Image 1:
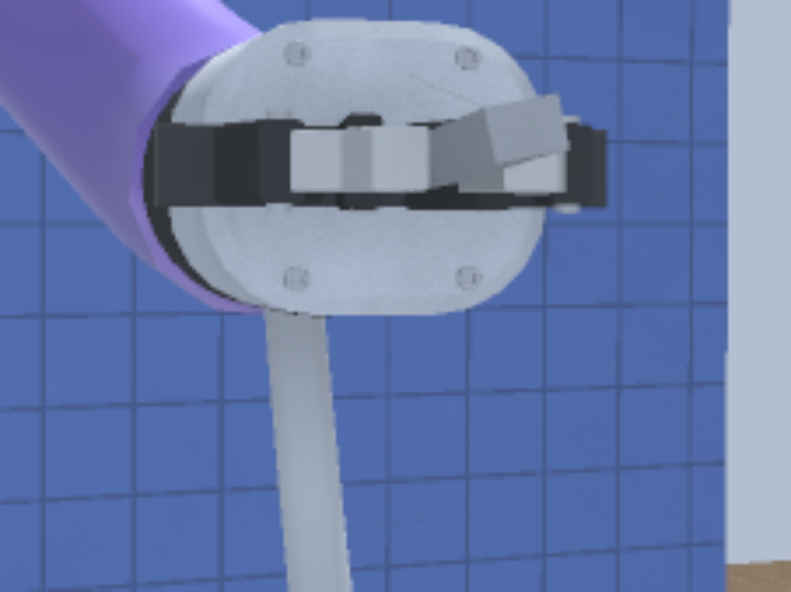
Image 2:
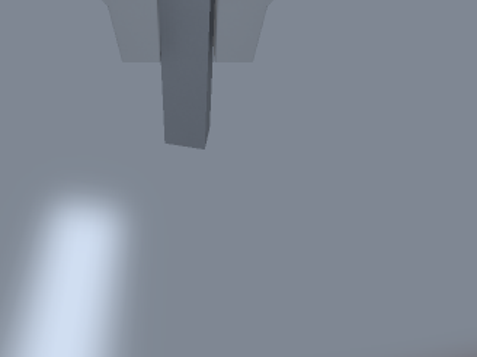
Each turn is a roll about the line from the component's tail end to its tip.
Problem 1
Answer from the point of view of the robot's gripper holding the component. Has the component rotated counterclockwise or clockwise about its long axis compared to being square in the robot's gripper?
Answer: Clockwise
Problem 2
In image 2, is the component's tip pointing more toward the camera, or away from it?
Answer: Away
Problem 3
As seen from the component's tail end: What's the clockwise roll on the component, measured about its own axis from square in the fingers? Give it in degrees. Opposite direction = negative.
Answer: 12
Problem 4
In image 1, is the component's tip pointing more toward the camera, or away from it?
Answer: Toward
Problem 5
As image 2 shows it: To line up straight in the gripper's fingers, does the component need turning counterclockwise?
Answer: Yes
